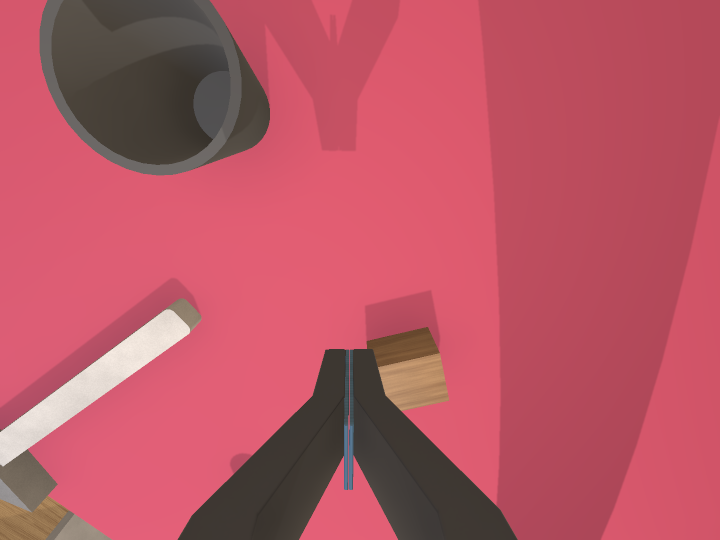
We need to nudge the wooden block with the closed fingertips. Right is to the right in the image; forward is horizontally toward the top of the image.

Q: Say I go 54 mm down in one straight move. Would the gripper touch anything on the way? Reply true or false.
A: false
